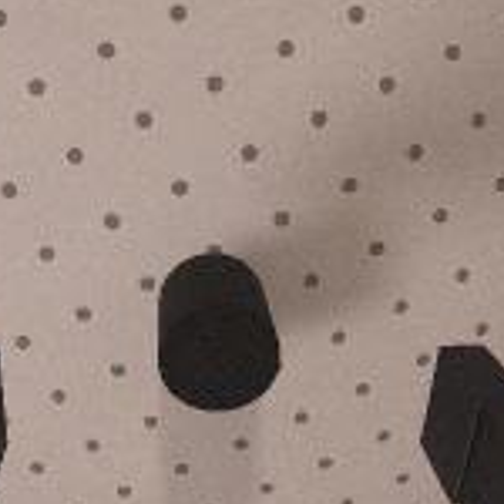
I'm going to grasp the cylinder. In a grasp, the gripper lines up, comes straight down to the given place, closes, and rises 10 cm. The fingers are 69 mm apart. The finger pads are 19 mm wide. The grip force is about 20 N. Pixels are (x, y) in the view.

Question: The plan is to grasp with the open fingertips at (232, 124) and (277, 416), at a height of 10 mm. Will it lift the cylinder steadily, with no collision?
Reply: Yes.
